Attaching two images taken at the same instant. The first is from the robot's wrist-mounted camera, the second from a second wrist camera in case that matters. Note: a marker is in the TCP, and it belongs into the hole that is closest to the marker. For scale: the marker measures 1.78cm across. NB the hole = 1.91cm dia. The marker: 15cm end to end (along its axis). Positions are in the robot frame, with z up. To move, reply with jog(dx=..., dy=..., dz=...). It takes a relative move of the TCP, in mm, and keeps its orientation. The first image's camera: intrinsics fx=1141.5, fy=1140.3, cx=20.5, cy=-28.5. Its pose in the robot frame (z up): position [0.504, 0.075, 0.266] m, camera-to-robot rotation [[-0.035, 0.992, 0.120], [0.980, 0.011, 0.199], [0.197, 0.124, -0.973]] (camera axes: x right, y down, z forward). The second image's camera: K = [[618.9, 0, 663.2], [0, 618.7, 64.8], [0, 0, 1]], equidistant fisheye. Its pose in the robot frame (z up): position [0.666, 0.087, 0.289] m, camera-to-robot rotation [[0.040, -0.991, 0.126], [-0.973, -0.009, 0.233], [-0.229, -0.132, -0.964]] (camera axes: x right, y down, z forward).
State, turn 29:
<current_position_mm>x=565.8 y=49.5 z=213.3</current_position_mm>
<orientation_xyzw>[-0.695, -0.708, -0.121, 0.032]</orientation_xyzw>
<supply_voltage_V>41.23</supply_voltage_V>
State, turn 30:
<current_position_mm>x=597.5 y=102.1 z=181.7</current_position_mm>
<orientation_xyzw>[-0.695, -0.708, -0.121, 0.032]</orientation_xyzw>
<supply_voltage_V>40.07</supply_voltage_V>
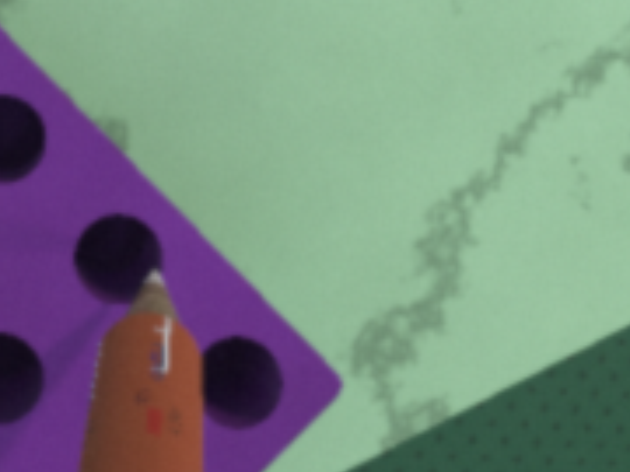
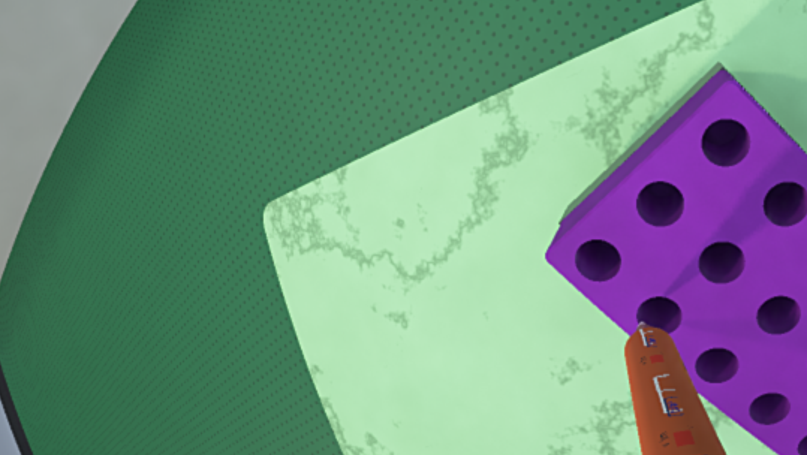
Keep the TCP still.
jog(dx=0.0, dy=0.0, dz=0.0)
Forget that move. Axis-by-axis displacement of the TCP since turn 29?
x=31.7 y=52.6 z=-31.6
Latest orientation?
[-0.695, -0.708, -0.121, 0.032]
